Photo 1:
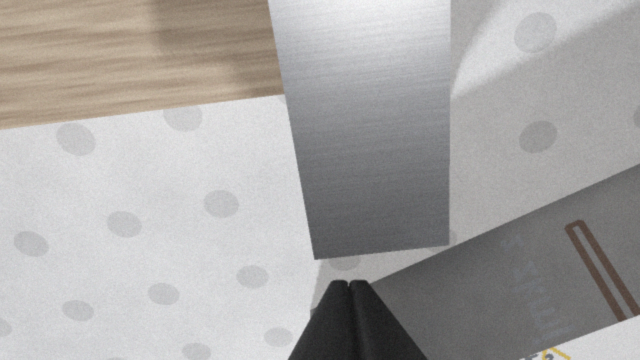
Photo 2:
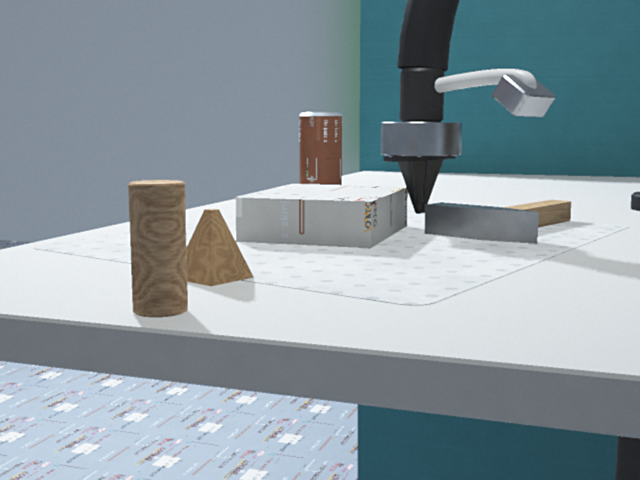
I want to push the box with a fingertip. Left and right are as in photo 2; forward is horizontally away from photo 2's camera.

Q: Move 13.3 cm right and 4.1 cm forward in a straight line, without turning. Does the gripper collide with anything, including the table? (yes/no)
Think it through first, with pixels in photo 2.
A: Path of the gripper's tip: [419, 213] to [538, 209]
Height above the table: 1.6 cm to 1.6 cm
After 10.8 cm, a finger hits the hammer at [518, 204].
Answer: yes
